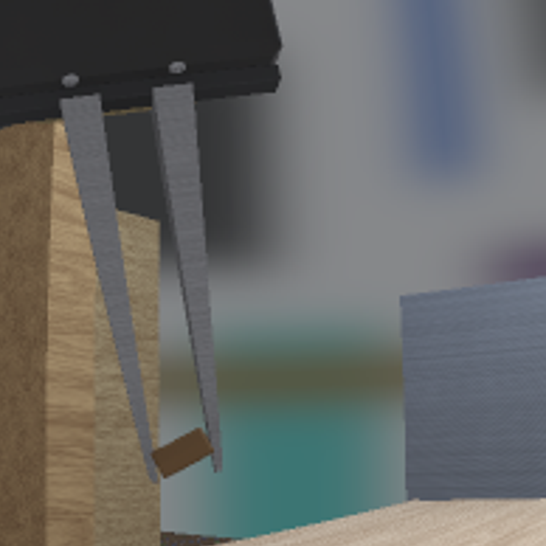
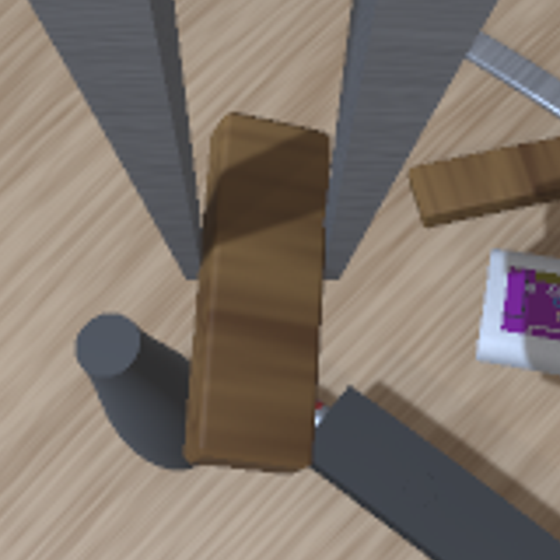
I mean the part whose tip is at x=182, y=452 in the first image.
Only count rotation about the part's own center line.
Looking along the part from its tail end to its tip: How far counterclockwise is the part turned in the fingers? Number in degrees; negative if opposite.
-18.9
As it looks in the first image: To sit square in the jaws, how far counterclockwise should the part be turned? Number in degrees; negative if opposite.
-18.9
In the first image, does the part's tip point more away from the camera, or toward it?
Toward
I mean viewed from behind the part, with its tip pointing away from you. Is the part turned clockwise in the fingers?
Yes
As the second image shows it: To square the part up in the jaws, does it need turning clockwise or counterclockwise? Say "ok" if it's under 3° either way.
Counterclockwise
